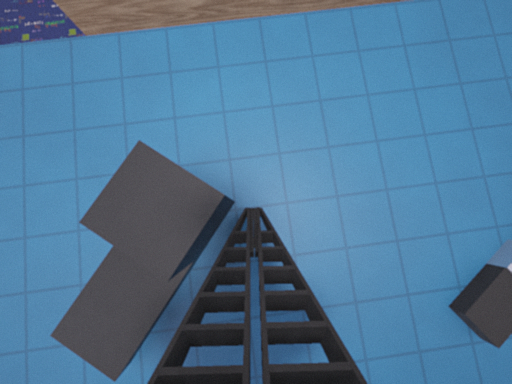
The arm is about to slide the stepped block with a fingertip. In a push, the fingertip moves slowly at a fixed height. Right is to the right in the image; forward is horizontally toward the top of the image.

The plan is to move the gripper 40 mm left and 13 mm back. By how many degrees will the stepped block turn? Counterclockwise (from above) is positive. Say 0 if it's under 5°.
7

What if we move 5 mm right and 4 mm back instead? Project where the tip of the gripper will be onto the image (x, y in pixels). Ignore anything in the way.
(260, 216)

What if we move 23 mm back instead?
(253, 243)

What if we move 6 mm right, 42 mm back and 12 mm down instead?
(261, 266)
